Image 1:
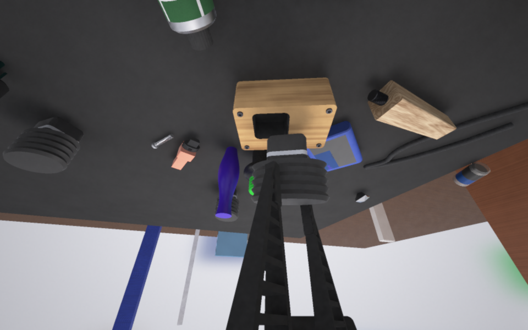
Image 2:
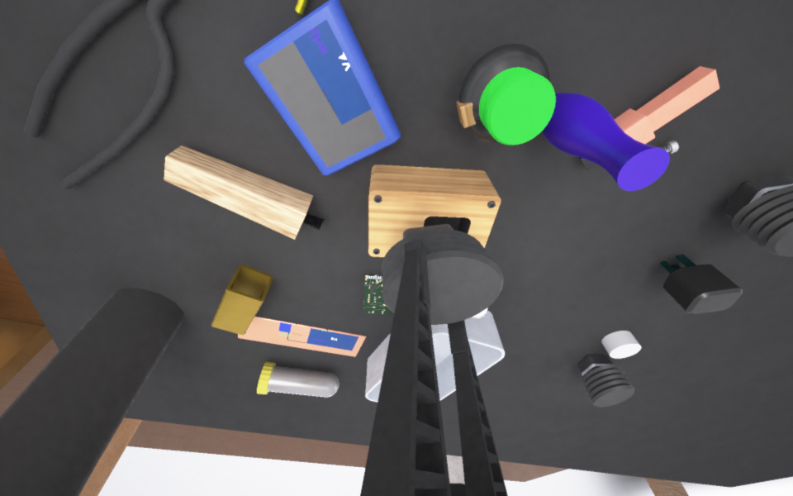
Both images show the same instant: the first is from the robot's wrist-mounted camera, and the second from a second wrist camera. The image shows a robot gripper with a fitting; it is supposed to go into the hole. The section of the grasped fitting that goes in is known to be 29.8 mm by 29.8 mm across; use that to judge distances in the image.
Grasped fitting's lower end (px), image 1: (287, 141)
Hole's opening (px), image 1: (271, 127)
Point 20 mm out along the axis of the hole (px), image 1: (271, 145)
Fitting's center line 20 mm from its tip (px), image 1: (288, 165)
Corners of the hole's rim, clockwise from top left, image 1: (251, 113), (290, 112), (288, 138), (255, 139)
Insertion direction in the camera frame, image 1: [0.01, -0.84, 0.54]
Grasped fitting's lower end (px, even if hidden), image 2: (427, 246)
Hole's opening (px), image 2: (444, 235)
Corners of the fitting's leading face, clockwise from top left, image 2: (404, 229), (448, 224), (449, 262), (408, 267)
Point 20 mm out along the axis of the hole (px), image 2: (449, 255)
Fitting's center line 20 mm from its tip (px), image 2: (433, 262)
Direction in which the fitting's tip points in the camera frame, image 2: [-0.06, -0.44, 0.89]
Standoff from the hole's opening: 14.9 mm
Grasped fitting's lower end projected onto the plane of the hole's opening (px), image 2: (425, 231)
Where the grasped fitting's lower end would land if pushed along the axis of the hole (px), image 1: (286, 128)
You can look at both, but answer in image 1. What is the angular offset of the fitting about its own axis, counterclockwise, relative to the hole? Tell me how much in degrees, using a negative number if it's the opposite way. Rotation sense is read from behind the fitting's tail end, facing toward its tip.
9
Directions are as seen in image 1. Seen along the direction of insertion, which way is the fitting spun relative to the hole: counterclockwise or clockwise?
It's spun counterclockwise.
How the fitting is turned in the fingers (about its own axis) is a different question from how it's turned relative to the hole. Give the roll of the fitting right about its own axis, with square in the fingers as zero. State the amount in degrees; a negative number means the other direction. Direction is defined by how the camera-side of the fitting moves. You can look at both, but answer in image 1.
24
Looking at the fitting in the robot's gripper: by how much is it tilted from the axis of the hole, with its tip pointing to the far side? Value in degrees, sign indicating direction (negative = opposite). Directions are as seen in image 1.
-15
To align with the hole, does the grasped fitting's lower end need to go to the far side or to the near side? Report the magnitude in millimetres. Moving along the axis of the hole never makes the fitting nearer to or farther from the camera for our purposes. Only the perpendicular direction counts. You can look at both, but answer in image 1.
Near side, 3.1 mm
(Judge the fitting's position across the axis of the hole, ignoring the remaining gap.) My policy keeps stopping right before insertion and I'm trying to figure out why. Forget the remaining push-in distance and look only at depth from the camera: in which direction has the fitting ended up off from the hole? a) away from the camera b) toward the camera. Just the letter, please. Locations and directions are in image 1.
a
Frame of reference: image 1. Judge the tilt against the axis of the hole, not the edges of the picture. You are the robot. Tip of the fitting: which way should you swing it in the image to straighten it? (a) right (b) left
b
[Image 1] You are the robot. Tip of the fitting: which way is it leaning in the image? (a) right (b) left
a
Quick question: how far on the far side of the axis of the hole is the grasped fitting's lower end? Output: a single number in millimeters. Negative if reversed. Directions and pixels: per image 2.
-6.4
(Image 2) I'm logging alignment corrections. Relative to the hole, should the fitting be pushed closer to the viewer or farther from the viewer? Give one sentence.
It should be pushed farther from the viewer.
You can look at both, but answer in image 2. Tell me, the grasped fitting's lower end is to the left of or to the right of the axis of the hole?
Left
